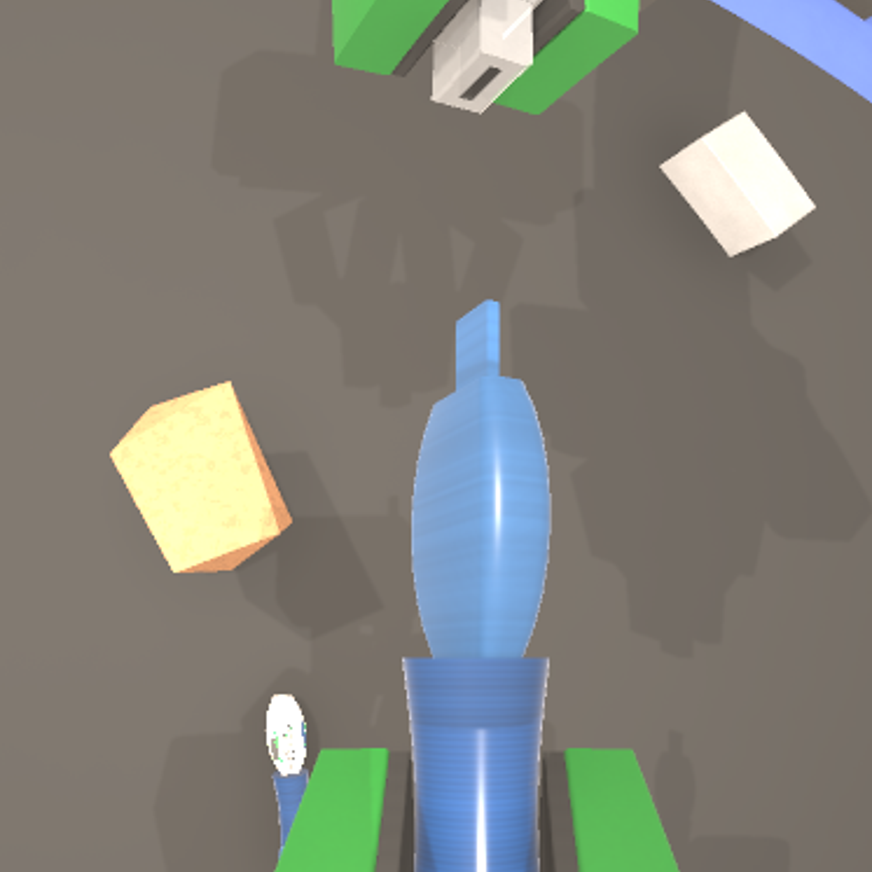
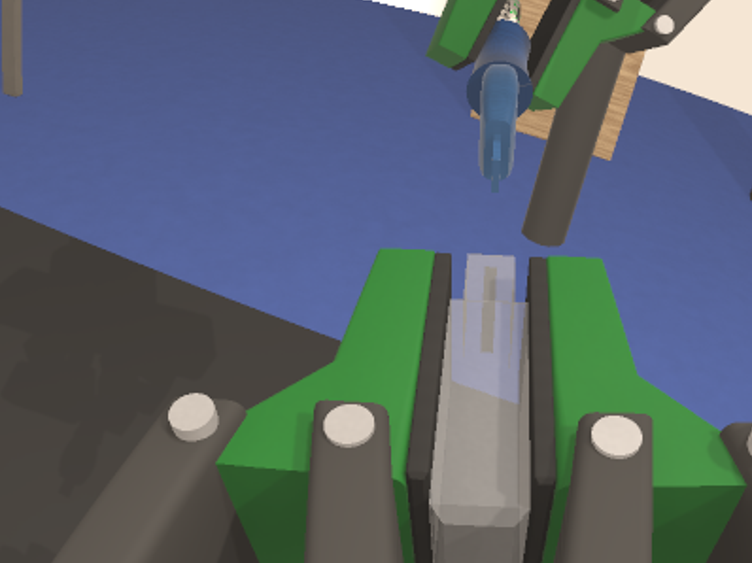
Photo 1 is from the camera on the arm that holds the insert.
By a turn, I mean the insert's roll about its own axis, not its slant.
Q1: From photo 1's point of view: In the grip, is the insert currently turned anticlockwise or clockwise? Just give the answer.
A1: clockwise
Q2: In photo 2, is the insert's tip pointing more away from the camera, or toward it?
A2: toward
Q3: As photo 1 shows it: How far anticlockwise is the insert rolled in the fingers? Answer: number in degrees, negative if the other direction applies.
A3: -27.2
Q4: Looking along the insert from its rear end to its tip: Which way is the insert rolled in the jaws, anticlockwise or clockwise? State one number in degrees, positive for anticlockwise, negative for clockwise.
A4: -27.2
